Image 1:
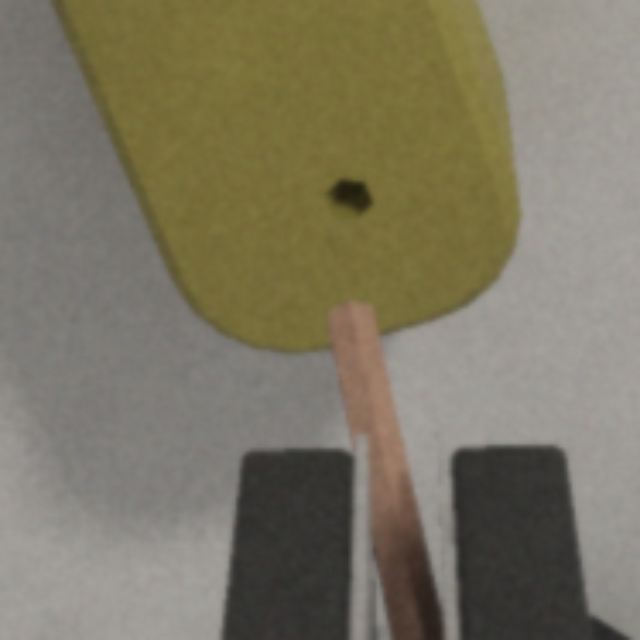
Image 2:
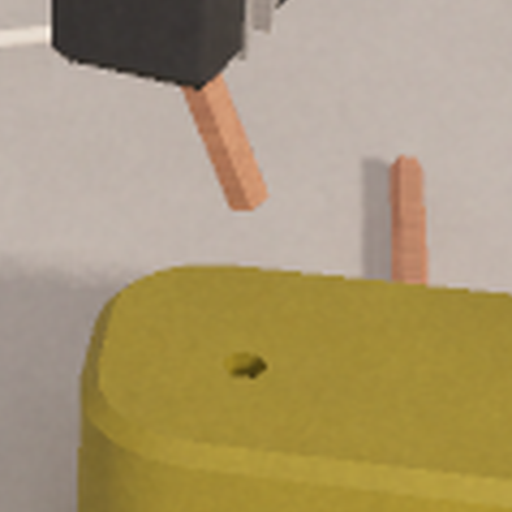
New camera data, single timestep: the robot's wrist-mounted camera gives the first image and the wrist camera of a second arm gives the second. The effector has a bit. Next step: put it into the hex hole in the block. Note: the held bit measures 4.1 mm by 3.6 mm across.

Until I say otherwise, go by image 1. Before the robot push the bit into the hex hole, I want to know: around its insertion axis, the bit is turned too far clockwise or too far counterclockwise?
Too far clockwise

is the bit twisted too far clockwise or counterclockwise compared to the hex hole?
clockwise

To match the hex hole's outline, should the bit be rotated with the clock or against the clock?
against

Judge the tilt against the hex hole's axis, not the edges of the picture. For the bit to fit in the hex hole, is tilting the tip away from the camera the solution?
Yes

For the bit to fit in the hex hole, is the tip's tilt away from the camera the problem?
No

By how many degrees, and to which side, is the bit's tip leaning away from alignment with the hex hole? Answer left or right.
12 degrees, left

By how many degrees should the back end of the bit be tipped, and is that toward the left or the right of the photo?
12°, toward the left.
